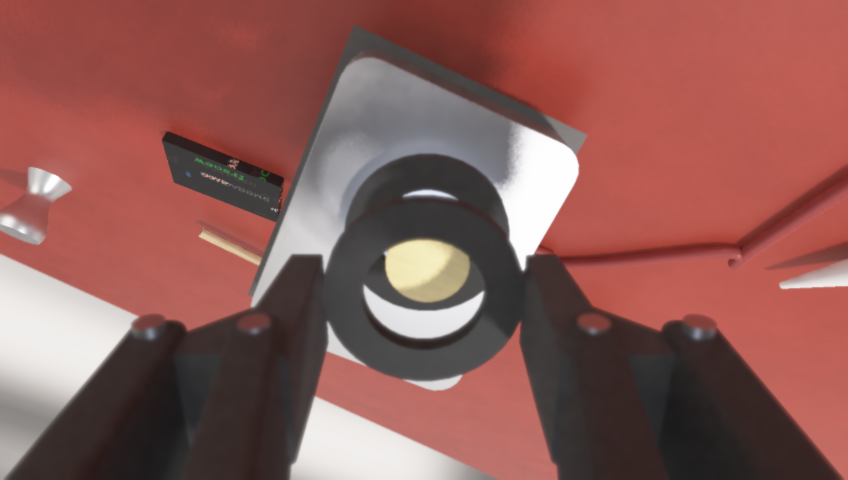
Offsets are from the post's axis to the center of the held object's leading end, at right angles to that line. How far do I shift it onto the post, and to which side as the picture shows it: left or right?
0.8 mm to the right
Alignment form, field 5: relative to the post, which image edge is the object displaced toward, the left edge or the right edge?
Left edge
